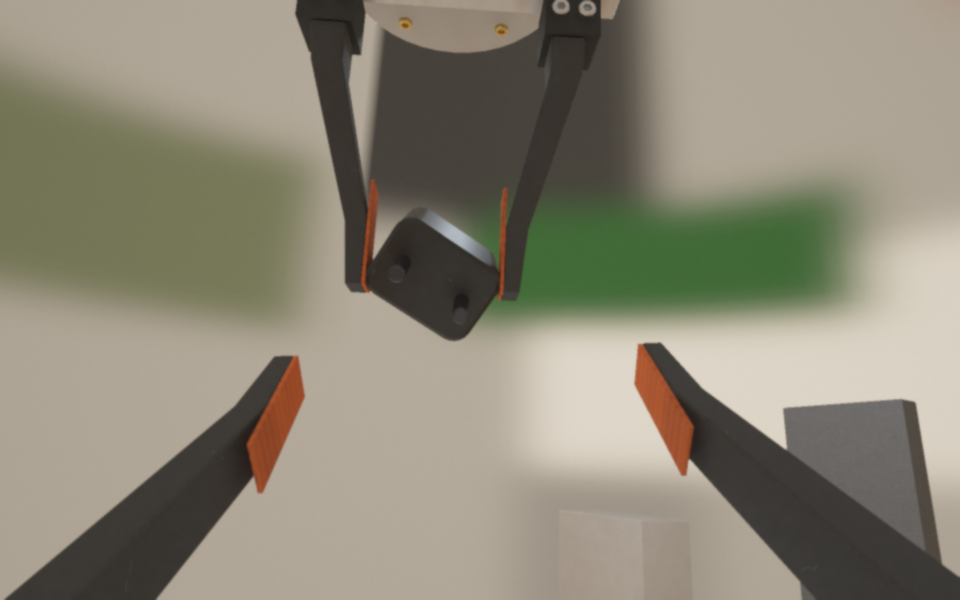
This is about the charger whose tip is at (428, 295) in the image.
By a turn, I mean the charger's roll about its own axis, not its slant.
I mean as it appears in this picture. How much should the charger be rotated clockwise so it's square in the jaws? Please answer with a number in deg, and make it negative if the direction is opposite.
-31

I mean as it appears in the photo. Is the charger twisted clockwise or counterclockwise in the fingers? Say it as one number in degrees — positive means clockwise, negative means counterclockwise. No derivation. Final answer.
31

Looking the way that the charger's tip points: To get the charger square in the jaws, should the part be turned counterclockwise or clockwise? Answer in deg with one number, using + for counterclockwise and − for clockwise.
-31

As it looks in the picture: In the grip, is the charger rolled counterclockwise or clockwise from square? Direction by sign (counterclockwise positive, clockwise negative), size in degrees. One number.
-31
